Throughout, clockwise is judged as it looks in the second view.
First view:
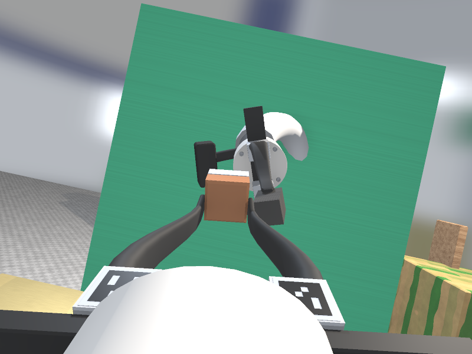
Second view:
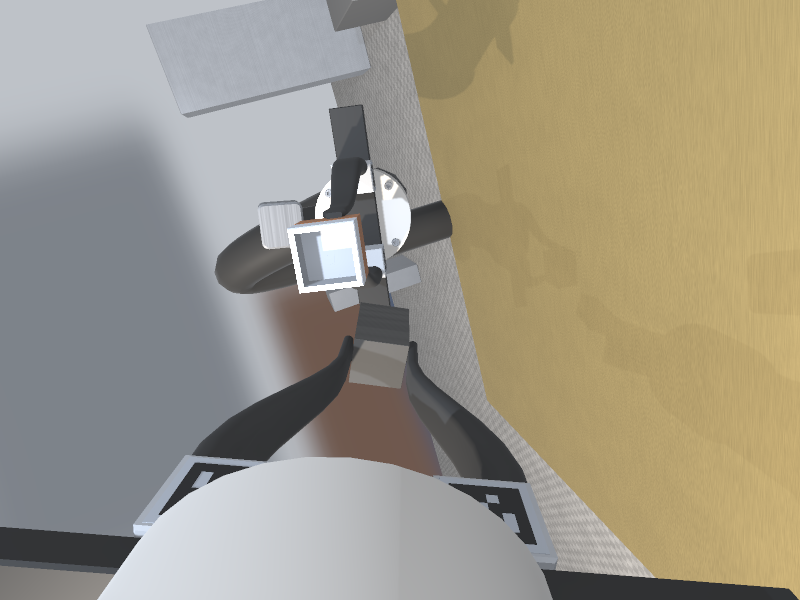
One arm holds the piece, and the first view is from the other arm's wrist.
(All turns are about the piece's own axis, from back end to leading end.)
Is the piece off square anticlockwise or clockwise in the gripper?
Clockwise
